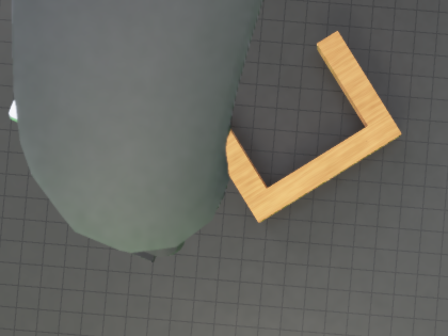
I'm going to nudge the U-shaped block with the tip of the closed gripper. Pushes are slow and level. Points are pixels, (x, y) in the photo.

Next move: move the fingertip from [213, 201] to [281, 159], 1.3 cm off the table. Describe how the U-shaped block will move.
It slides along with almost no turn.
